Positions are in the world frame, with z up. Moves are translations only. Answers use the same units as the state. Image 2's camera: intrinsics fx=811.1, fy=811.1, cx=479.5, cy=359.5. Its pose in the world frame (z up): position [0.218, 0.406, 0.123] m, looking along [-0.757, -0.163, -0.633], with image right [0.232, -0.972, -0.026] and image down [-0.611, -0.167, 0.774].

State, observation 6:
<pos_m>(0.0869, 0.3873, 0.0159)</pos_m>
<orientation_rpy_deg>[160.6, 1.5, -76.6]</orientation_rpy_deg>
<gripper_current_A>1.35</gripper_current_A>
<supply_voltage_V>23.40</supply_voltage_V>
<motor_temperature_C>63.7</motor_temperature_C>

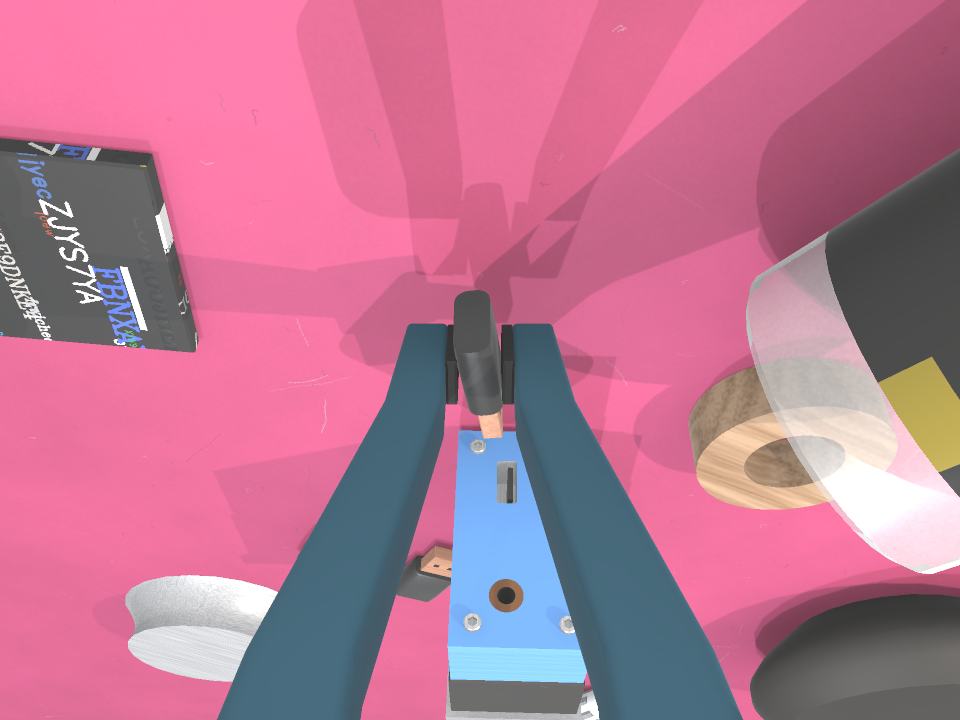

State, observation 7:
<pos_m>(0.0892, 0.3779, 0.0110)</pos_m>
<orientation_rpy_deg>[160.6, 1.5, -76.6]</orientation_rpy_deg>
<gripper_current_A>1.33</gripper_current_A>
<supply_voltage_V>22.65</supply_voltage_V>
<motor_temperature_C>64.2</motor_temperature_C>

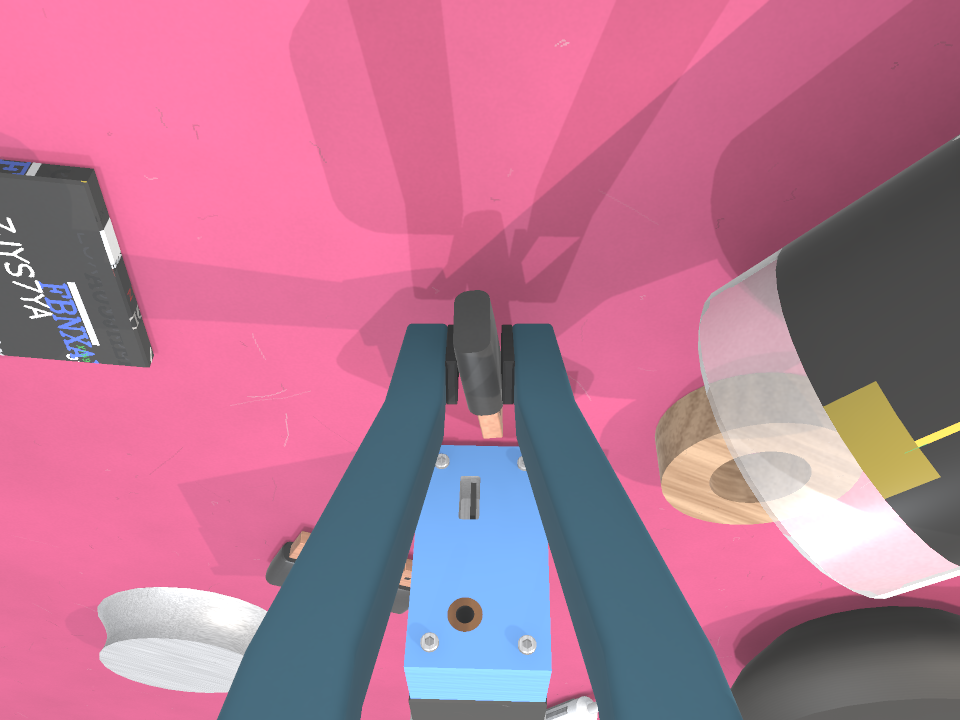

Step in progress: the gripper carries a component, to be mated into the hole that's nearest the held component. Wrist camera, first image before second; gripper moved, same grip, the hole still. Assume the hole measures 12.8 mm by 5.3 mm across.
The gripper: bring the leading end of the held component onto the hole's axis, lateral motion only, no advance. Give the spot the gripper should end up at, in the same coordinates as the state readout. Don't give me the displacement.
(0.0879, 0.3833, 0.0125)
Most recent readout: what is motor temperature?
64.2 C
